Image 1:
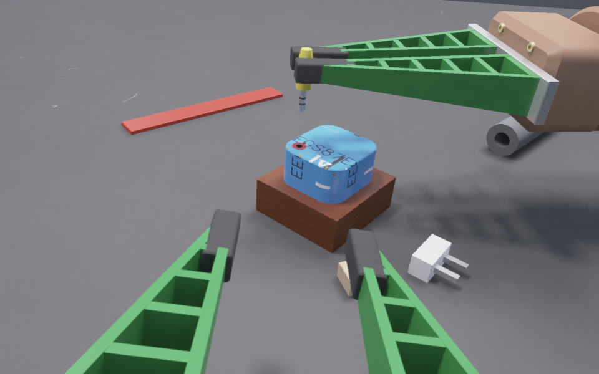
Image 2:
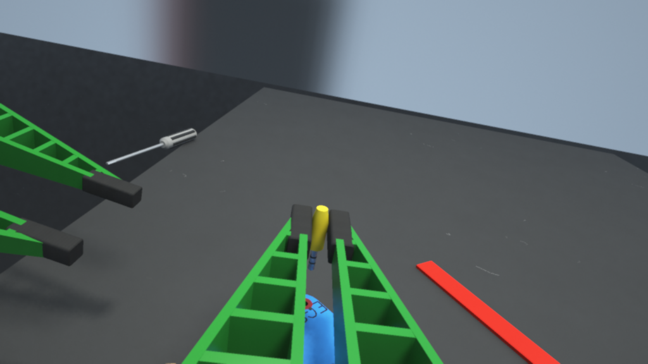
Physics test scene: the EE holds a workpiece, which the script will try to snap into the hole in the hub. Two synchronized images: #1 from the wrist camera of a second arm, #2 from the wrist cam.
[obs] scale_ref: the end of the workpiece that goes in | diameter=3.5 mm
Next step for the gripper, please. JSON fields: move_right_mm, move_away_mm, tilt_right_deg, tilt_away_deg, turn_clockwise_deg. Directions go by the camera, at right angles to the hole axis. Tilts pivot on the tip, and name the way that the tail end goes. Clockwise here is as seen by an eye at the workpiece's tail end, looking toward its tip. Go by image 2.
{"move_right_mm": 0.0, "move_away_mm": -0.2, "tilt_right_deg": 0, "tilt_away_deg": 0, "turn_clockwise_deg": 0}
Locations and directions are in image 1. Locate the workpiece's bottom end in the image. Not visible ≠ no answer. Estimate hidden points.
[301, 110]
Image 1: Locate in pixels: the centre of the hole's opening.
[299, 146]
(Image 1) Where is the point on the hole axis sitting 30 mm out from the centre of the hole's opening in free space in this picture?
[303, 99]
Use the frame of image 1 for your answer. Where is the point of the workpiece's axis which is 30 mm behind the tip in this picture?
[305, 59]
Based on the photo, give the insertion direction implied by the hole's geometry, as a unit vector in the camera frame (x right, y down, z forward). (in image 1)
[-0.07, 0.83, 0.55]
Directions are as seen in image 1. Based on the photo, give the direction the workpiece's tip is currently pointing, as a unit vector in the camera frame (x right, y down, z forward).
[-0.07, 0.83, 0.55]
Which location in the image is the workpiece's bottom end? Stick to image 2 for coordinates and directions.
[310, 269]
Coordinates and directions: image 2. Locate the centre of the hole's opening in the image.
[304, 303]
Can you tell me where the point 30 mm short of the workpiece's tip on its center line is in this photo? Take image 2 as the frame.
[320, 219]
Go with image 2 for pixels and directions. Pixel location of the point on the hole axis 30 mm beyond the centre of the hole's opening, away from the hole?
[313, 257]
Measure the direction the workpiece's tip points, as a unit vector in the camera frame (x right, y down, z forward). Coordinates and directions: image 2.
[-0.17, 0.90, 0.40]
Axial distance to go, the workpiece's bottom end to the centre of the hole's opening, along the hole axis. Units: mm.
23 mm
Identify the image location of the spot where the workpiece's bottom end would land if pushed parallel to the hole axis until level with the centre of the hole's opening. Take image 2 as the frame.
[304, 303]
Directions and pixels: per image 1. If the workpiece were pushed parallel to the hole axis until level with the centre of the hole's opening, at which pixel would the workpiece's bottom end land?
[298, 146]
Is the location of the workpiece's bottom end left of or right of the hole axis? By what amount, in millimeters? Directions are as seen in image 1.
0 mm
